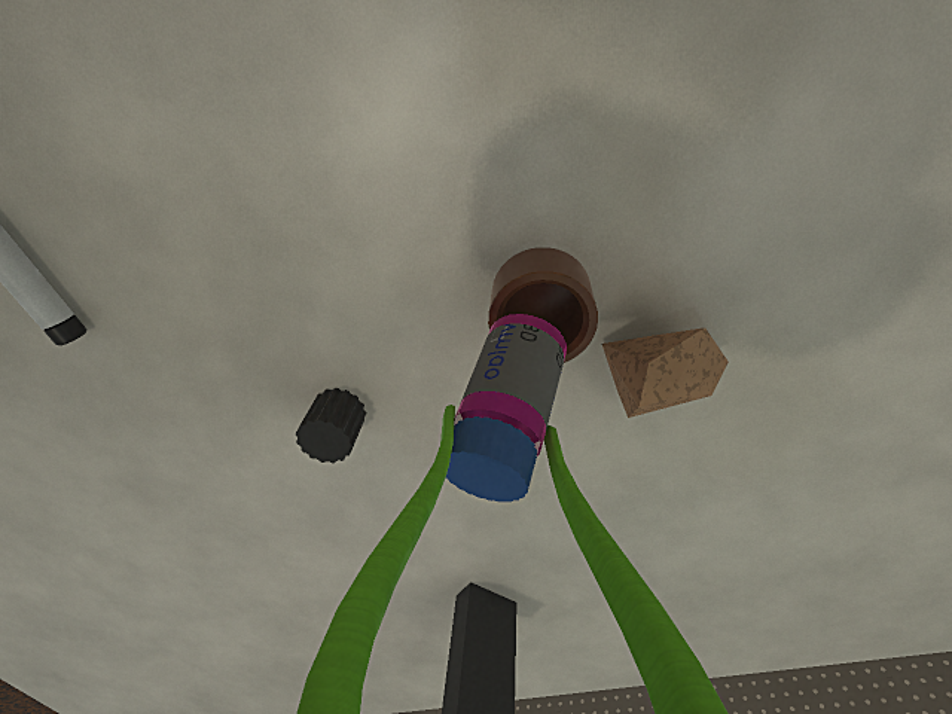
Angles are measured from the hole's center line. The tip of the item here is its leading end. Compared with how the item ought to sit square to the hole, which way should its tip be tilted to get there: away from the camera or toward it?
Away from the camera
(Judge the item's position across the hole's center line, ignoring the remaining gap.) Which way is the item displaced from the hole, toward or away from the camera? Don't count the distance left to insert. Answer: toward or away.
away
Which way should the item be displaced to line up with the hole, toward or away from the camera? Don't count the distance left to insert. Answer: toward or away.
toward
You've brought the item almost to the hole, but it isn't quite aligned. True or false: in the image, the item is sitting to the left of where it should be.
True
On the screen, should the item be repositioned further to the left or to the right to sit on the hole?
It should be repositioned further to the right.
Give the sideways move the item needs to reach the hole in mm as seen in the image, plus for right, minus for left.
+5.2 mm
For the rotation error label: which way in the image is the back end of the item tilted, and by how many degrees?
Left, 14°
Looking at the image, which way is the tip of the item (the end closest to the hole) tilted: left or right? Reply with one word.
right
